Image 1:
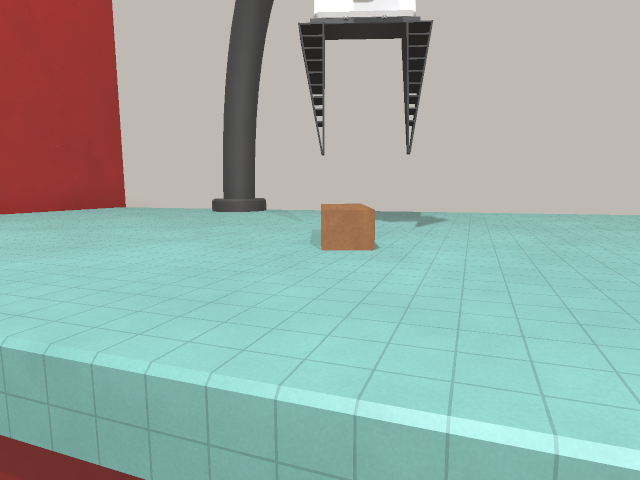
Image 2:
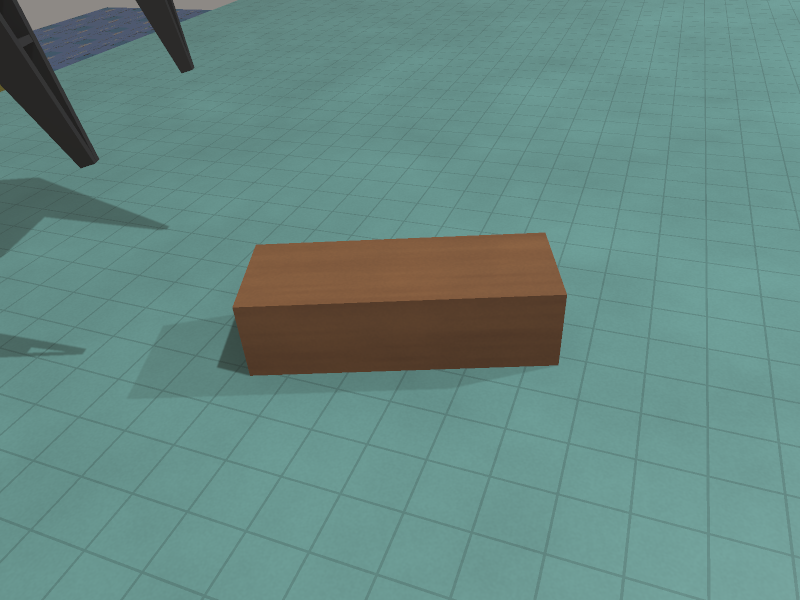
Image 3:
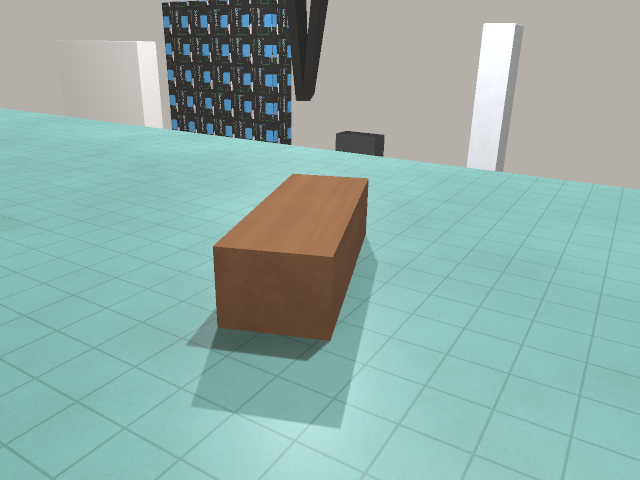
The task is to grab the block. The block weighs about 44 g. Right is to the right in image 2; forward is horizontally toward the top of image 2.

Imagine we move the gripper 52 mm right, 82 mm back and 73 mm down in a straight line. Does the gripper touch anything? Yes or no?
Yes
